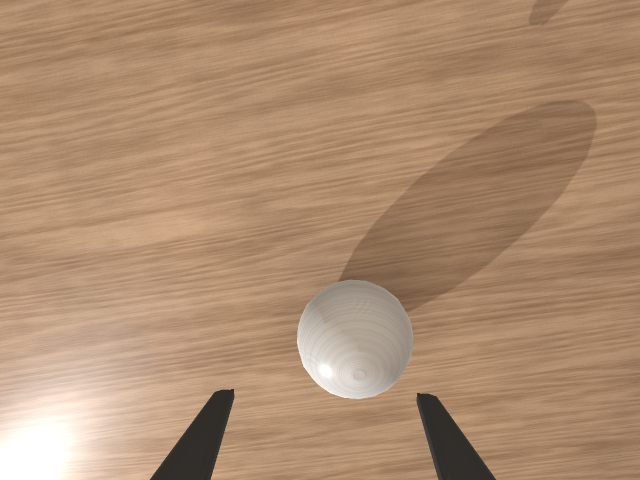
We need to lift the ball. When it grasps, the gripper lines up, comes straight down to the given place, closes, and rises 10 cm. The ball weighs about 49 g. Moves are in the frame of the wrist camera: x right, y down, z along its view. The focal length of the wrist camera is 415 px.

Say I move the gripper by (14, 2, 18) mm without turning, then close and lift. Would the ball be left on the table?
Yes.

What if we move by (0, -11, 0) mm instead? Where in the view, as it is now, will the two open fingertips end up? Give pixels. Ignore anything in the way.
(234, 363) and (416, 366)

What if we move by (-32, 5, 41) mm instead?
(184, 372) and (328, 375)
